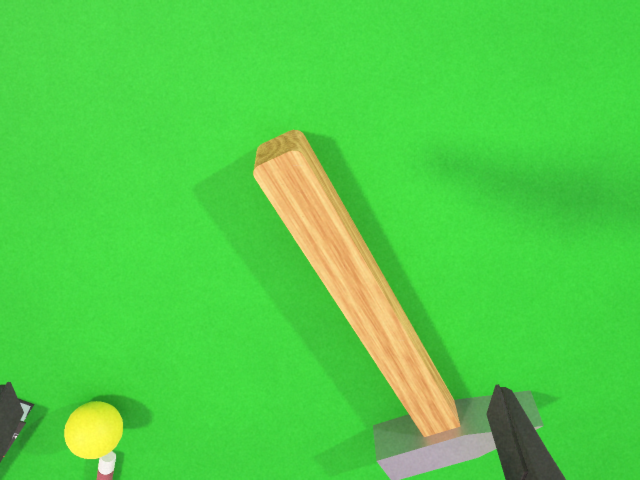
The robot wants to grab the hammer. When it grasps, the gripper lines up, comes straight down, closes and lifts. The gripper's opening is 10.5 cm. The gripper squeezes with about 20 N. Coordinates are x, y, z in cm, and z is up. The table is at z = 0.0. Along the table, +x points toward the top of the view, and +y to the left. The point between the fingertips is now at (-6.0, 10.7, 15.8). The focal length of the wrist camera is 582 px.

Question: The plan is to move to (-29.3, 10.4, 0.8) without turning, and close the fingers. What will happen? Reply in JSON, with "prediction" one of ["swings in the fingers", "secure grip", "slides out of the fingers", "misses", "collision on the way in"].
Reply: {"prediction": "collision on the way in"}
